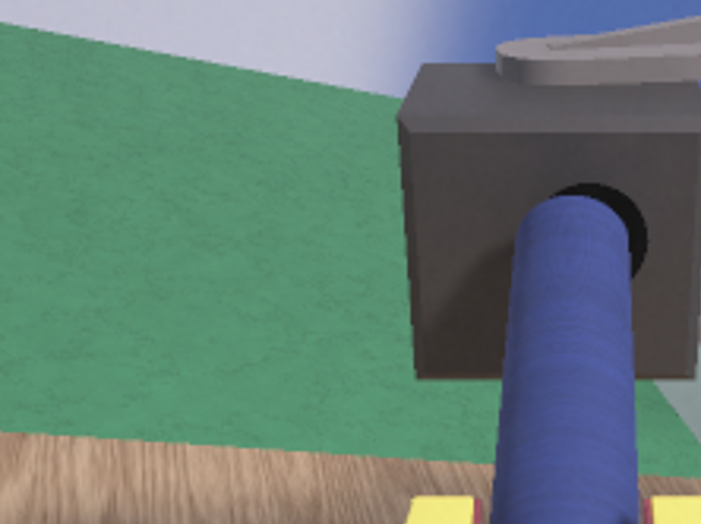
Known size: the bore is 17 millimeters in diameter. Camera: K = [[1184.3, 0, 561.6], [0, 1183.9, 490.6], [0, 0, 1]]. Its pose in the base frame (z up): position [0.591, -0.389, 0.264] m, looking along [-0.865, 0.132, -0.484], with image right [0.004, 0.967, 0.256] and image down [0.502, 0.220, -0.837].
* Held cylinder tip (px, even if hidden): (572,241)
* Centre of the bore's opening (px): (588,241)
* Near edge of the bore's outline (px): (586,183)
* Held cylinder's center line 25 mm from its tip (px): (569,347)
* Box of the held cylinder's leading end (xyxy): [525, 199, 618, 280]
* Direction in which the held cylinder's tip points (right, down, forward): [0.02, -0.68, 0.73]
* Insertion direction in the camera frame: [0.00, -0.51, 0.86]
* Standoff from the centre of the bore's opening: 2.6 mm
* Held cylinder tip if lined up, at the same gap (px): (589,247)
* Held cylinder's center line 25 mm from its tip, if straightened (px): (573,309)
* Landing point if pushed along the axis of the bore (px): (571,234)
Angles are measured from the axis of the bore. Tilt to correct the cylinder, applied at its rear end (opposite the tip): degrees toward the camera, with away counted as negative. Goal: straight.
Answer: 12°
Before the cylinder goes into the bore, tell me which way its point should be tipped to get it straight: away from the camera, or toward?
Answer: Away
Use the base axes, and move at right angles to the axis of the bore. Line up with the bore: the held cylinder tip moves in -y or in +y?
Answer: +y
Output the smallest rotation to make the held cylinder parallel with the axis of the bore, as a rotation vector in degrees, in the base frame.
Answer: [0, -12, -2]
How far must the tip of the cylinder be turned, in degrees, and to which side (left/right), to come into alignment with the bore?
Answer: 2 degrees, left
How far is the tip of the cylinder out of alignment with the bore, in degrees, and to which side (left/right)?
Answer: 2 degrees, right
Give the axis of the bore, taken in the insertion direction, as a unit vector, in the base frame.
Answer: [-1.00, 0.00, 0.01]
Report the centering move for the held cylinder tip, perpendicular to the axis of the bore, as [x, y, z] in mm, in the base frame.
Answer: [0.0, 2.6, -0.4]
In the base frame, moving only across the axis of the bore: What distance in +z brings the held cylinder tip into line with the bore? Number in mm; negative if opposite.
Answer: -0.4
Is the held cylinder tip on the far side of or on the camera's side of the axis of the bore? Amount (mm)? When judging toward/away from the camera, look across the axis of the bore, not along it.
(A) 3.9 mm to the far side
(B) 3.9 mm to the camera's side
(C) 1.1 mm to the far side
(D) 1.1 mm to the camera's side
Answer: D
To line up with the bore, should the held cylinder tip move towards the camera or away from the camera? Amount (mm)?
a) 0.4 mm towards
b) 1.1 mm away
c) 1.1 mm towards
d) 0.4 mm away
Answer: b
